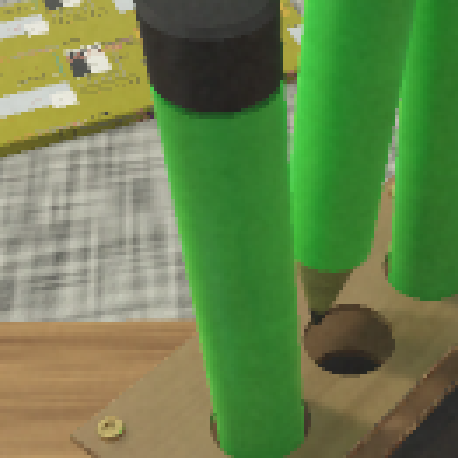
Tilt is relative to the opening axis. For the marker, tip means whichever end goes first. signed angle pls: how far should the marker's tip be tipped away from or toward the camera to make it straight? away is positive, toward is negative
+3°
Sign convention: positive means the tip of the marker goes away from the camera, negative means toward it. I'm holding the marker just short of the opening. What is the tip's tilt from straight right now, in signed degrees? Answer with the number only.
-3
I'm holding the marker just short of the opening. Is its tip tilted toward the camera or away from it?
Toward the camera.
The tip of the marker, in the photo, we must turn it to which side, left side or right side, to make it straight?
right
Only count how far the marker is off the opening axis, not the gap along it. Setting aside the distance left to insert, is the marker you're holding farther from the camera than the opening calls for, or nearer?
Farther
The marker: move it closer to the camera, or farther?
Closer
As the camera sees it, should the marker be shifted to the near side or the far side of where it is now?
the near side
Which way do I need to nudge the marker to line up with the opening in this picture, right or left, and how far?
Right, 6.9 mm
